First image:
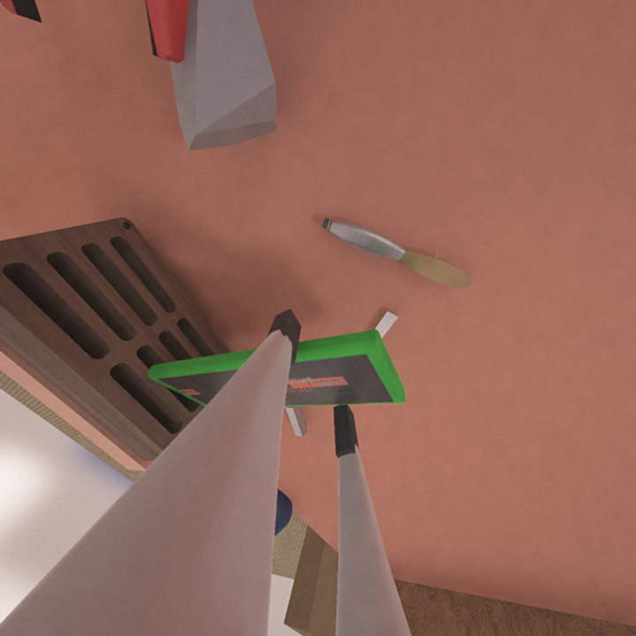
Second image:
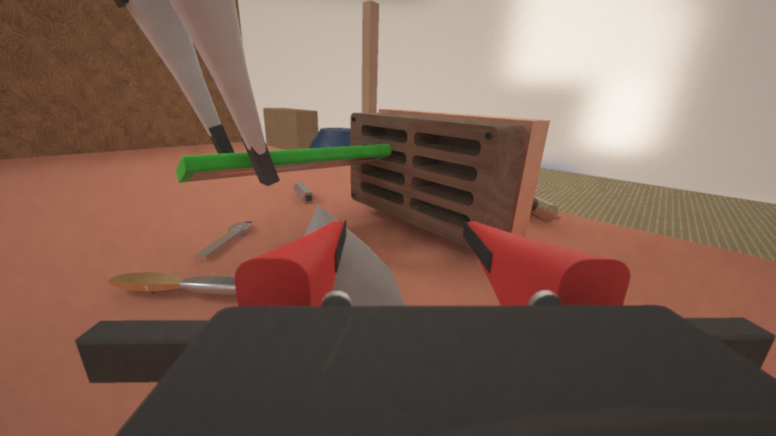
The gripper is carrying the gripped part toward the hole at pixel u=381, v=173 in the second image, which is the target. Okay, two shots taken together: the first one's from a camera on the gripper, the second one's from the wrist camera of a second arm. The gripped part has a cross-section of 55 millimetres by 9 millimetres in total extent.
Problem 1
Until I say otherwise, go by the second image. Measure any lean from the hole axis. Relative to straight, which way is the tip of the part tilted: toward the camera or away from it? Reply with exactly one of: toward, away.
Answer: toward
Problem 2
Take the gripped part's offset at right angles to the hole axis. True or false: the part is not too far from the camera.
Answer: False
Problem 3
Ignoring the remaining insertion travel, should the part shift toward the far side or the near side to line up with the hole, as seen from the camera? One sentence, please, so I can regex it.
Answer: It should shift toward the near side.
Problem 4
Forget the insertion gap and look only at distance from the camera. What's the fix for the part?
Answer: Move it toward the camera.
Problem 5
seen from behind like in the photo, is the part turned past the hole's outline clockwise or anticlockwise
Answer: anticlockwise
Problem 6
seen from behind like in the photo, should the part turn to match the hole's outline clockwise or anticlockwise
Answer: clockwise
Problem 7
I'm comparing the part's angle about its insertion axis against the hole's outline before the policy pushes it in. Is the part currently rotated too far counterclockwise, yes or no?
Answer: Yes.
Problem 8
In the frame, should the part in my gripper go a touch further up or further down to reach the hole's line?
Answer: down
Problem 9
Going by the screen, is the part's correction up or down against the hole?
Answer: The correction is down on the screen.
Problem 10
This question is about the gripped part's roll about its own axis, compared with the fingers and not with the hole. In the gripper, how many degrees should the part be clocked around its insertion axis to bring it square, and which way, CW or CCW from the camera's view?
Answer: 19° CW
